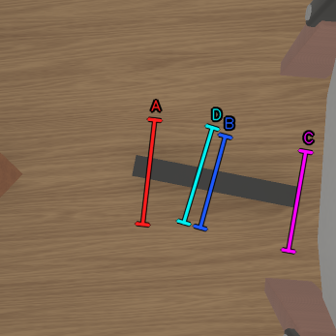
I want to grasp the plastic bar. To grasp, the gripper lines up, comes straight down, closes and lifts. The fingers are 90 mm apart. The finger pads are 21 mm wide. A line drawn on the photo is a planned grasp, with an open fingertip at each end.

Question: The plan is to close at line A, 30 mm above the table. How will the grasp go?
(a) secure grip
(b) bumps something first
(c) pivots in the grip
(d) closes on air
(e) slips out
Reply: d
